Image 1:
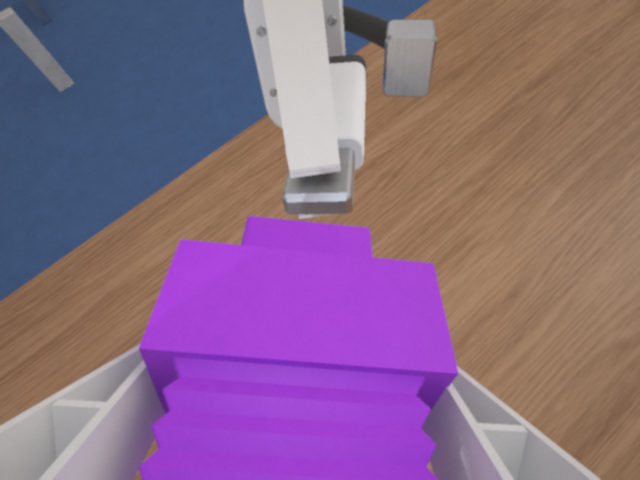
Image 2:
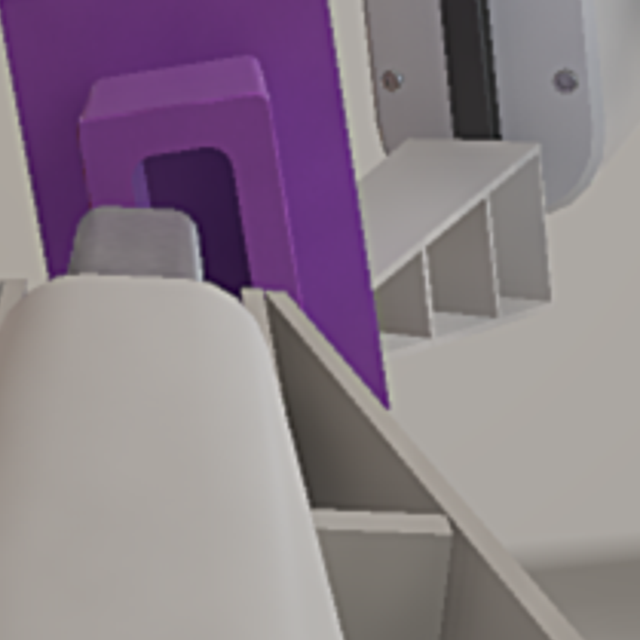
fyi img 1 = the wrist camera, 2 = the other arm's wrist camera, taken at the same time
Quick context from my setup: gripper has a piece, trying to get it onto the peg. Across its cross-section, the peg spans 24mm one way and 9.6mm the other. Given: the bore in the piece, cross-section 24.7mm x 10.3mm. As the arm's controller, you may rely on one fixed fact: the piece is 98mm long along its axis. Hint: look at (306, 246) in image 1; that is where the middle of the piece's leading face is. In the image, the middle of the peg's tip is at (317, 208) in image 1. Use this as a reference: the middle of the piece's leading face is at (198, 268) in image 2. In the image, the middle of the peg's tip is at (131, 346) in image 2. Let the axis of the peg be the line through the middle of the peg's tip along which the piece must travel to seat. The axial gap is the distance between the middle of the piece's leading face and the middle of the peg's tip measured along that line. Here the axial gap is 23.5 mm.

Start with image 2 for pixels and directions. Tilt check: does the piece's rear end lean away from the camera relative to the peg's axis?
No

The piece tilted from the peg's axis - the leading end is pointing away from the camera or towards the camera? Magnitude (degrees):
Away, 4°

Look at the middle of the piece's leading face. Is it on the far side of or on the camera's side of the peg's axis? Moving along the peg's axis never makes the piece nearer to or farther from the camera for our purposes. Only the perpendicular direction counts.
Far side

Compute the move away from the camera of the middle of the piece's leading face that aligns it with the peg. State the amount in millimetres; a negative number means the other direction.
-0.7

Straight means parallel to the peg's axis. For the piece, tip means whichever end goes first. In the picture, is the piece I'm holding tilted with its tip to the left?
Yes

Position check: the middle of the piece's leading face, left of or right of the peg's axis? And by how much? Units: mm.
Right, 6.3 mm

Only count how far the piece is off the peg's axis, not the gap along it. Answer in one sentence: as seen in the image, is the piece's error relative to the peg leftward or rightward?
Its error is rightward.

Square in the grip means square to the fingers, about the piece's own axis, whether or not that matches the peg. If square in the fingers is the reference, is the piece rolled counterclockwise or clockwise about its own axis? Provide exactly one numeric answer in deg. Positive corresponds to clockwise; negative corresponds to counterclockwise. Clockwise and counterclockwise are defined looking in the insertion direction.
2

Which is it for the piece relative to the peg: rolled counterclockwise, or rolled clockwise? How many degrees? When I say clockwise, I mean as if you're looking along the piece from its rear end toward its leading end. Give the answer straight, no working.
Clockwise, 12°

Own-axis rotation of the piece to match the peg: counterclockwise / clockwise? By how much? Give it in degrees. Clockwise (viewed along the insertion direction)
Counterclockwise, 12°
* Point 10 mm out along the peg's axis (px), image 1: (314, 228)
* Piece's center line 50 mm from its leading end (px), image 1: (294, 423)
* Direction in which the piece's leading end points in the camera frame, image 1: [0.03, -0.71, 0.71]
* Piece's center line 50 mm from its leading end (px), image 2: (195, 142)
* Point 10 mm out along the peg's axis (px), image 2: (133, 306)
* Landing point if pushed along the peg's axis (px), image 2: (208, 351)
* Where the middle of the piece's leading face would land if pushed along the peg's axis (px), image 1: (314, 193)
